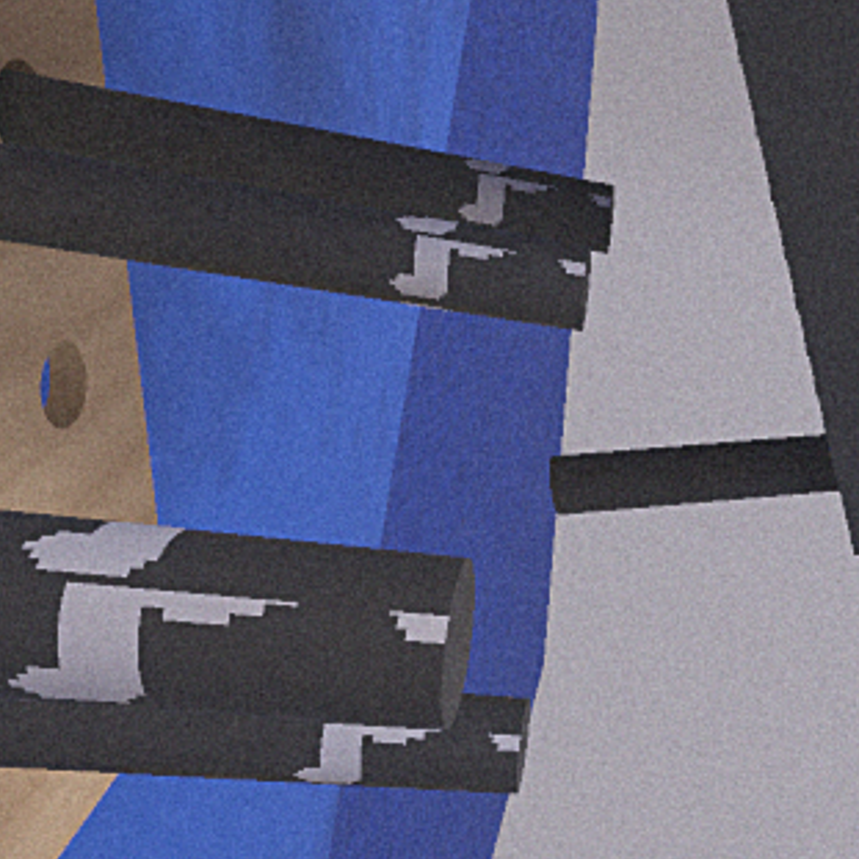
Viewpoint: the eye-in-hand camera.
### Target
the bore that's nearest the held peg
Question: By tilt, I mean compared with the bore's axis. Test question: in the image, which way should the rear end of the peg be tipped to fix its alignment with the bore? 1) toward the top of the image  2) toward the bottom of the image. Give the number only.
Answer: 2
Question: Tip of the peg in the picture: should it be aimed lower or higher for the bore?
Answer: higher
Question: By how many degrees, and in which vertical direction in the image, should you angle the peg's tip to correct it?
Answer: 12° up
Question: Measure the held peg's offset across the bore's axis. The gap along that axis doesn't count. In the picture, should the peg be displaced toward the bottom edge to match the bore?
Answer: No
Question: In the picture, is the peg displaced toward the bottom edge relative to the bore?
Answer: Yes
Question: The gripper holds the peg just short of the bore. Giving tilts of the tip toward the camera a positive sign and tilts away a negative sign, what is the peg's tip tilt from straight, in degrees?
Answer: -7°
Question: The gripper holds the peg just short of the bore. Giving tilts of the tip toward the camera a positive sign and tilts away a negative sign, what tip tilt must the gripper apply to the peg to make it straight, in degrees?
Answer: +7°
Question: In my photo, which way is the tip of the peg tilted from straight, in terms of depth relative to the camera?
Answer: Away from the camera
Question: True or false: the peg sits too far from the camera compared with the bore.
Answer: True
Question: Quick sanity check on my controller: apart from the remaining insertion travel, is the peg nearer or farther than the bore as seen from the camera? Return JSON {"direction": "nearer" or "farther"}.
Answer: {"direction": "farther"}
